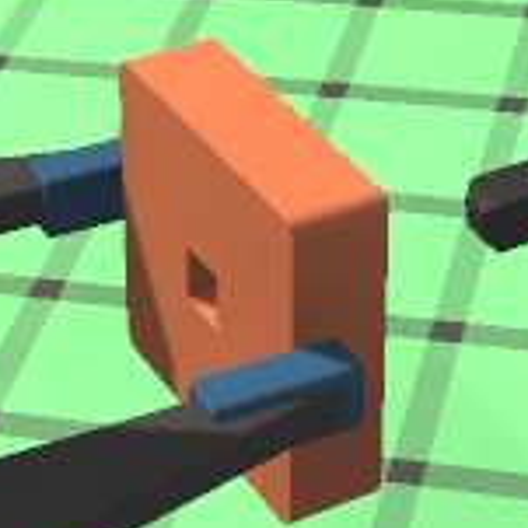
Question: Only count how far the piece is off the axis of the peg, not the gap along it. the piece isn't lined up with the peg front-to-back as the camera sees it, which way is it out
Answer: back, away from the camera

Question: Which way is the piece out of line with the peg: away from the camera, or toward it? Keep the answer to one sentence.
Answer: It is out of line away from the camera.

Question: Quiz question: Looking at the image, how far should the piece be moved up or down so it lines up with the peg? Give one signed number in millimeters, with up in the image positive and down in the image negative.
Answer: -2.1 mm

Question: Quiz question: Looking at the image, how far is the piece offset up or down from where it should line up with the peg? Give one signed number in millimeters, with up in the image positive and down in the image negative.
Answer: +2.1 mm

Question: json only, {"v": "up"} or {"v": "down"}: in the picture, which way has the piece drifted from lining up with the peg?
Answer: {"v": "up"}

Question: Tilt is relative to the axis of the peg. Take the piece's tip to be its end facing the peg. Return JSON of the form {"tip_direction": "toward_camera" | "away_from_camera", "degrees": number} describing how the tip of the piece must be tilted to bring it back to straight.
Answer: {"tip_direction": "toward_camera", "degrees": 6}

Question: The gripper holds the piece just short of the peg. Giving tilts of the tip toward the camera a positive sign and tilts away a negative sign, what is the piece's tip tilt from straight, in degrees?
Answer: -6°

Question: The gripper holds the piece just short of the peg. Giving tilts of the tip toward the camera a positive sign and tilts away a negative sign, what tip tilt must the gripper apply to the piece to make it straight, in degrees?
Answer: +6°
